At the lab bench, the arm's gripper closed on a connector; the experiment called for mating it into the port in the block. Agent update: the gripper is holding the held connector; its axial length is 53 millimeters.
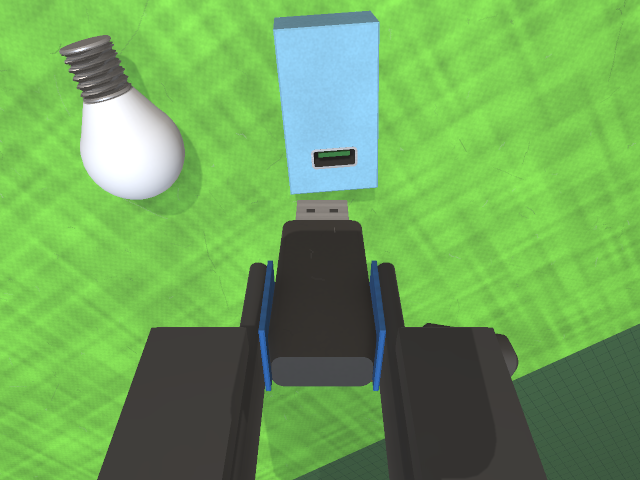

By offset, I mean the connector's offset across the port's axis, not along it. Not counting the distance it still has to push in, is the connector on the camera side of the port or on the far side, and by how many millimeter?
On the camera side, 4 mm.
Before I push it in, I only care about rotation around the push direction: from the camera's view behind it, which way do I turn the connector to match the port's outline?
Counterclockwise
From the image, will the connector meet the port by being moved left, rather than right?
No
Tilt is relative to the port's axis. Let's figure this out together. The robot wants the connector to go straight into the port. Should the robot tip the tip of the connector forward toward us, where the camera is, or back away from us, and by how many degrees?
Forward toward us, 3 degrees.
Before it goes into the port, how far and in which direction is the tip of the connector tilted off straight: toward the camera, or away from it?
3° away from the camera
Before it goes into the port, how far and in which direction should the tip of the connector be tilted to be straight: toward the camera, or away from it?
3° toward the camera
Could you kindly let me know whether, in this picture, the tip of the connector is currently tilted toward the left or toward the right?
The tip is tilted toward the right.
